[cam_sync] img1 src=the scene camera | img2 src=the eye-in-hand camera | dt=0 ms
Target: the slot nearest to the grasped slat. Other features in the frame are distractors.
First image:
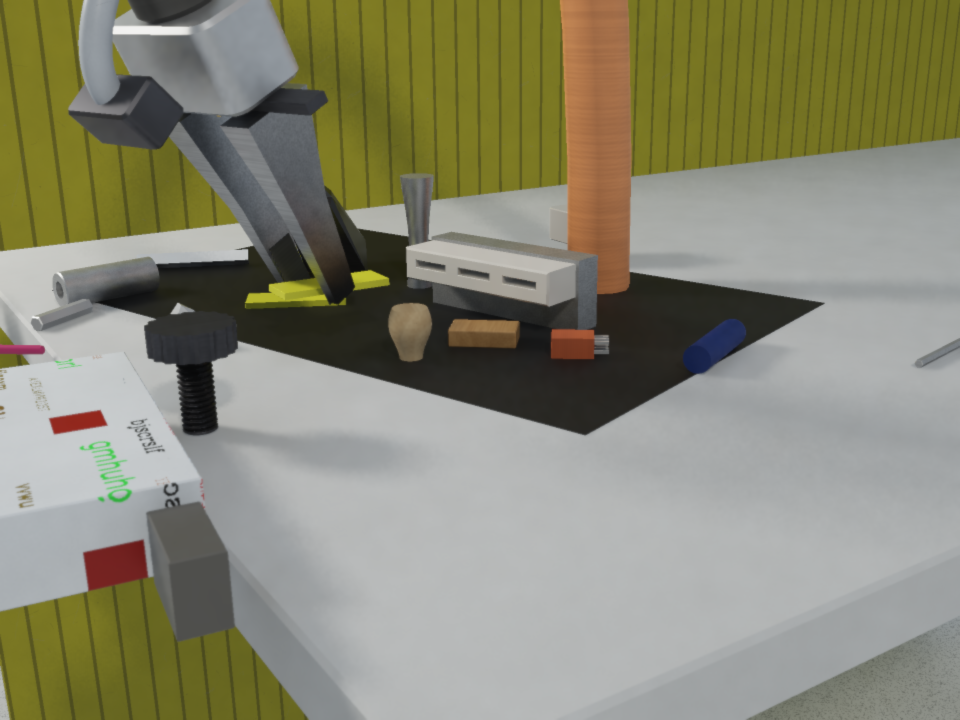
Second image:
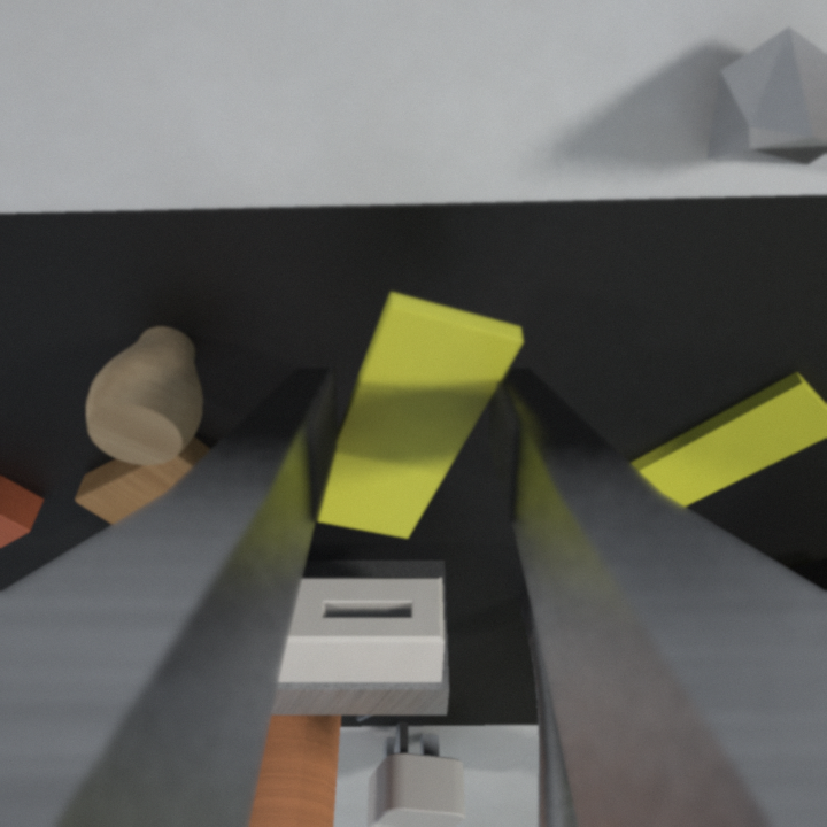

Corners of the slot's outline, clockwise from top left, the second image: [324, 601], [411, 601], [411, 616], [322, 616]
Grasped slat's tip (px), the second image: [358, 522]
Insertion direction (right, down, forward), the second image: [0.00, 0.69, 0.72]
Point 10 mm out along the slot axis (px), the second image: [365, 589]
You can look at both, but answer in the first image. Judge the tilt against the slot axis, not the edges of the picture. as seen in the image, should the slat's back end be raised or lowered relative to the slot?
it should be lowered.
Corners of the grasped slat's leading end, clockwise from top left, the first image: [370, 270], [389, 278], [389, 285], [371, 276]
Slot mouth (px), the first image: [430, 266]
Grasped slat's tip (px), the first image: [380, 277]
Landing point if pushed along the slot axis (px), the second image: [367, 613]
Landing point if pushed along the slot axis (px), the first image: [430, 264]
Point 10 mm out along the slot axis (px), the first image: [418, 269]
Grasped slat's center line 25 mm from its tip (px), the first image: [339, 283]
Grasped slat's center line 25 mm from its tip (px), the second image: [391, 453]
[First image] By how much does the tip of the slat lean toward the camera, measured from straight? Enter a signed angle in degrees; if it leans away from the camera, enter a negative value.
17°
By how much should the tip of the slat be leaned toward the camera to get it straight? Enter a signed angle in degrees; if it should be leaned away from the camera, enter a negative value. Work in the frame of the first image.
-17°
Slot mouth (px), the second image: [367, 609]
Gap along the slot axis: 41.6 mm
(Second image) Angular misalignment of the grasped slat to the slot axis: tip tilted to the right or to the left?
Left
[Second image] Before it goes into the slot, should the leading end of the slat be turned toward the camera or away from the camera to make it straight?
toward
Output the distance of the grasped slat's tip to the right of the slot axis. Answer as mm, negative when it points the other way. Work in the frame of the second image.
-0.1
